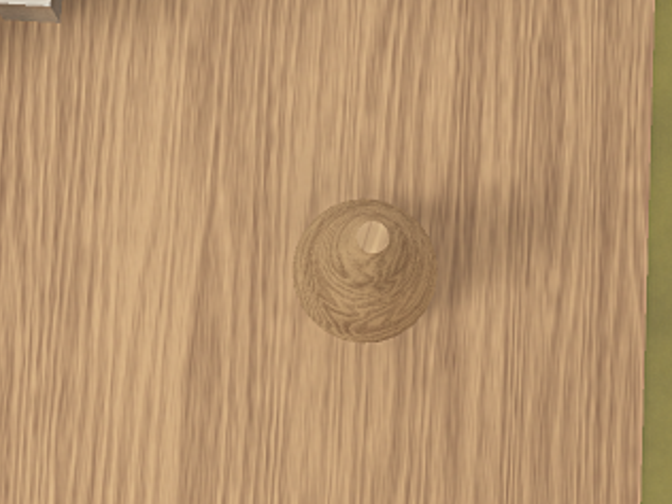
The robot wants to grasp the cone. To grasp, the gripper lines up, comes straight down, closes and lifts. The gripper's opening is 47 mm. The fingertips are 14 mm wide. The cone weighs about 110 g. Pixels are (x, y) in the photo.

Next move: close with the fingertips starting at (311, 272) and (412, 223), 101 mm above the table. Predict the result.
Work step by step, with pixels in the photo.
Way in: clear.
The fingers overlap it by 22 mm from their tips.
Width at the pads: 23 mm
Once gripped, the pads press on it about 15° from head-on.
Weight: about 110 g
Center of mass: (366, 261), 1 mm horizontally from the middle of where it's gripped
The pads can hold that.
Answer: It's held firmly, and lifts cleanly.
